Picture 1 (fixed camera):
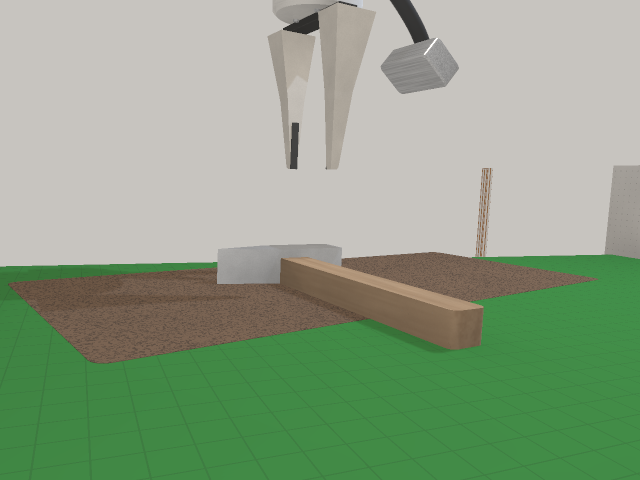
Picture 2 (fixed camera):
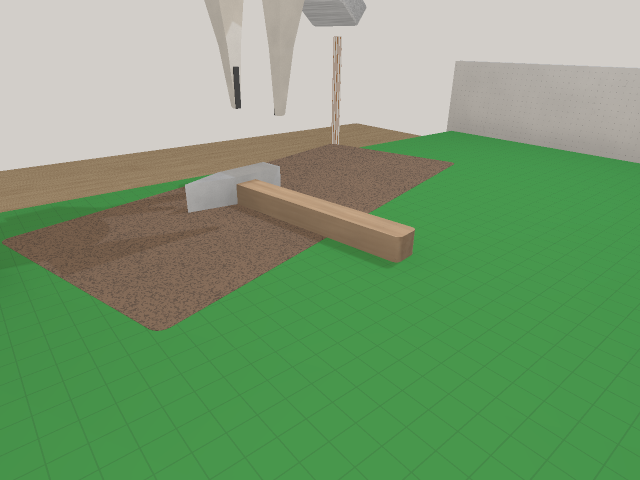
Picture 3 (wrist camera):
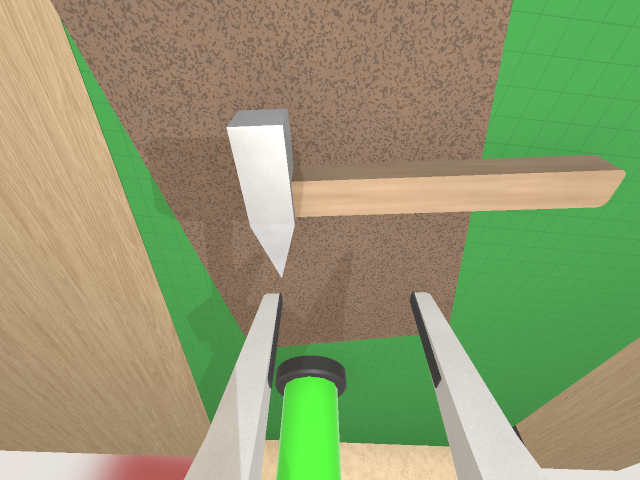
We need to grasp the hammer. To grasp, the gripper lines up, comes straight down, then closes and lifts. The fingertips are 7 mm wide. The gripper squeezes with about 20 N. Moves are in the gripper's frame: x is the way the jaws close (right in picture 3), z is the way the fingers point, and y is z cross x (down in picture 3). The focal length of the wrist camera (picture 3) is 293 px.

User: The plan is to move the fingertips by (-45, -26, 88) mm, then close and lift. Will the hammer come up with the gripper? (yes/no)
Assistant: yes

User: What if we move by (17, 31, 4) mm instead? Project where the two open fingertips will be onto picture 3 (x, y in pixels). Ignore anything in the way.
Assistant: (320, 329) and (431, 328)

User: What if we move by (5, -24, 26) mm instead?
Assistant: (293, 219) and (417, 218)

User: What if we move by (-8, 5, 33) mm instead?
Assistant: (274, 256) and (379, 255)

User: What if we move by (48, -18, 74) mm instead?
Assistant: (370, 181) and (466, 180)
